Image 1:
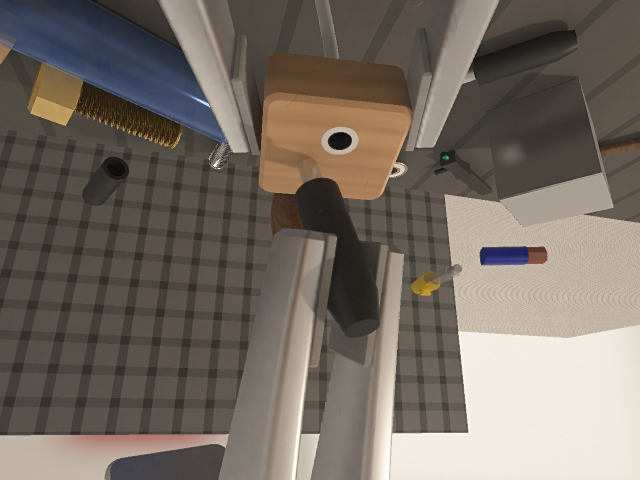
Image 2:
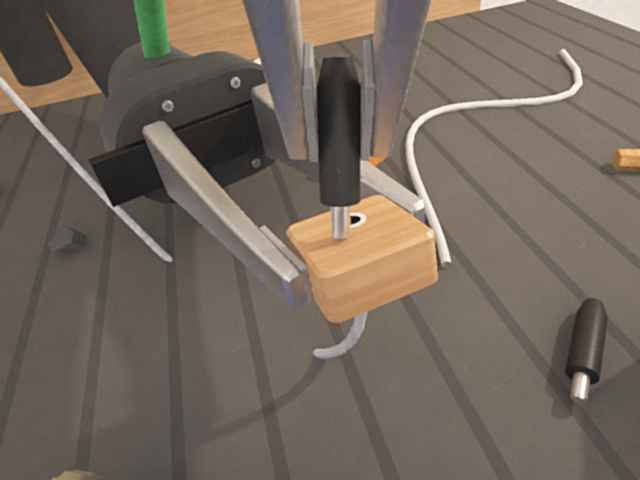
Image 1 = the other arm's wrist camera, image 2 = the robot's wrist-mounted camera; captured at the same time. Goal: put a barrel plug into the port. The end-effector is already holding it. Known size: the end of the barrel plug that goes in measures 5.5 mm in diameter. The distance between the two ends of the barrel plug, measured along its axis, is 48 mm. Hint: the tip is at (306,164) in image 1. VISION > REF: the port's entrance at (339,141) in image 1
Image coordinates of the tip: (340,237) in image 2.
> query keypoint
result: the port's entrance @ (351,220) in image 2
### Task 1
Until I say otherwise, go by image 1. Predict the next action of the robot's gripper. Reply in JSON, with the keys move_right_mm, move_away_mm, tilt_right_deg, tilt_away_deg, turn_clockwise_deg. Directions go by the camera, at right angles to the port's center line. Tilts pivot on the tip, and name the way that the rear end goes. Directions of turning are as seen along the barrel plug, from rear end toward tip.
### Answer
{"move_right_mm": 8.6, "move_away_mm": -7.1, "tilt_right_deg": -13, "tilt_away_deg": 2, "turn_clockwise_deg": 0}
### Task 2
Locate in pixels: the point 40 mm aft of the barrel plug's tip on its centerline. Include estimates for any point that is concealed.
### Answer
(350,293)
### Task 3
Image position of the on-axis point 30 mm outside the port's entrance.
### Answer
(347,241)
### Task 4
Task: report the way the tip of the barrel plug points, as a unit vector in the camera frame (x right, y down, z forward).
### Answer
[-0.24, -0.77, 0.59]
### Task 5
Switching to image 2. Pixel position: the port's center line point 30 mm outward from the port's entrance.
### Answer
(333,125)
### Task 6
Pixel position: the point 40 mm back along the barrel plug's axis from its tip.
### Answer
(338,91)
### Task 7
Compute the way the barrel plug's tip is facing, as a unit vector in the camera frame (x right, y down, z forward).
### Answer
[0.03, 0.93, 0.37]
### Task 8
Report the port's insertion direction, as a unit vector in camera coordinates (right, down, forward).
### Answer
[0.20, 0.85, 0.49]
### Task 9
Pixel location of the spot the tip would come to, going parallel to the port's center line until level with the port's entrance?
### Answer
(341,239)
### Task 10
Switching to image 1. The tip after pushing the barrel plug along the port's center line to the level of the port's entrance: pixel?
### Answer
(306,162)
